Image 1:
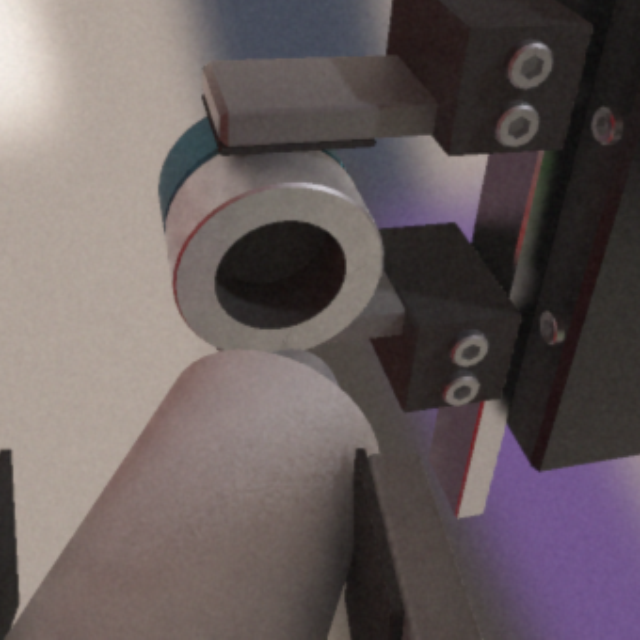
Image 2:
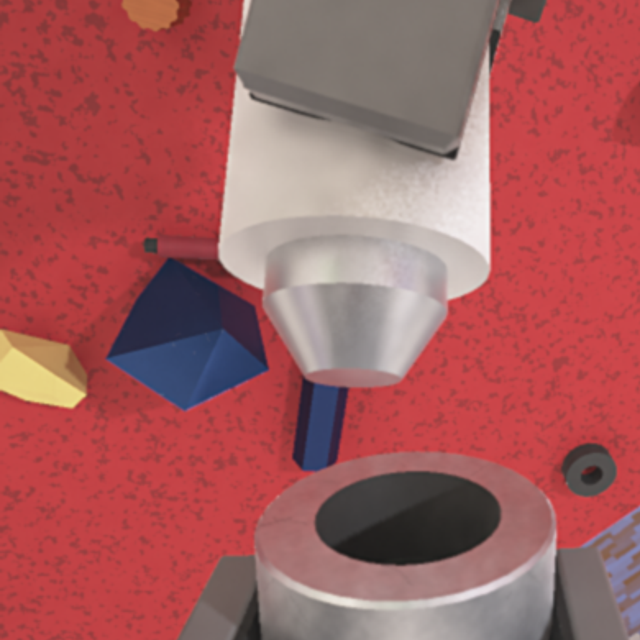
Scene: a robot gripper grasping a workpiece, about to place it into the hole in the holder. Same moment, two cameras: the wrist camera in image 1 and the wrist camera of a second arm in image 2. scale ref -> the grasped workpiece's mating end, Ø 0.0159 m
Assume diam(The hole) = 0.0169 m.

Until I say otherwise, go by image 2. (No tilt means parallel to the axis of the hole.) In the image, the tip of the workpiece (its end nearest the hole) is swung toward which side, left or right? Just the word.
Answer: left
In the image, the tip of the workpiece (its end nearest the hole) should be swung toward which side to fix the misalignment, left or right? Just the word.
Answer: right
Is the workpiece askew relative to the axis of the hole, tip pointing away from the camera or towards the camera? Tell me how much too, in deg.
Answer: towards, 31°
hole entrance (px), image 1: (281, 277)
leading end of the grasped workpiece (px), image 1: (300, 377)
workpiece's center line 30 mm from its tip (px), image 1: (190, 607)
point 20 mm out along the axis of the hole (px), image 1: (319, 390)
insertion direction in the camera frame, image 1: [-0.24, -0.51, 0.83]
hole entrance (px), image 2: (409, 512)
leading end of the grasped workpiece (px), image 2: (353, 378)
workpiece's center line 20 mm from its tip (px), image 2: (364, 168)
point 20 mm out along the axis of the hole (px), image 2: (407, 299)
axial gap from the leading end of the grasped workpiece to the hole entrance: 12.9 mm
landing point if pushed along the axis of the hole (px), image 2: (358, 512)
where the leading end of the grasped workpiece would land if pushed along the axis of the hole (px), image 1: (278, 306)
